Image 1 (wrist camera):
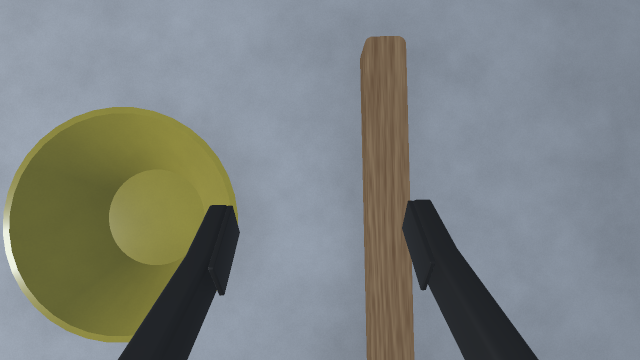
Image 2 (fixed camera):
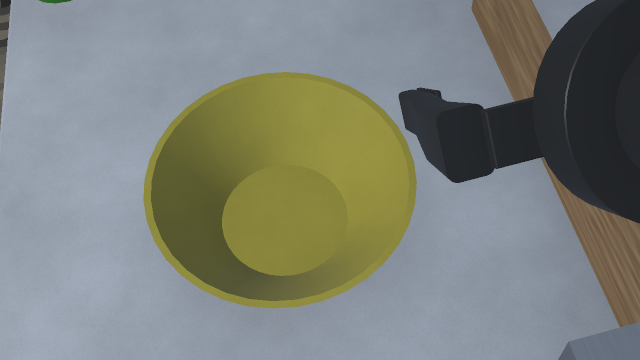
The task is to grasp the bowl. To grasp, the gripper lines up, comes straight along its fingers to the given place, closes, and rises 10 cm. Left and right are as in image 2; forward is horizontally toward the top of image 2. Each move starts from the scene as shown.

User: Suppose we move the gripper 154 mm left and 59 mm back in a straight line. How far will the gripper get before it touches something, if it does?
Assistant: All the way

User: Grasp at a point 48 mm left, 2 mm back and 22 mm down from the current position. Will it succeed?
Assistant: No

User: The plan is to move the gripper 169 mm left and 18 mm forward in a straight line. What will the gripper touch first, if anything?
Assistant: Nothing
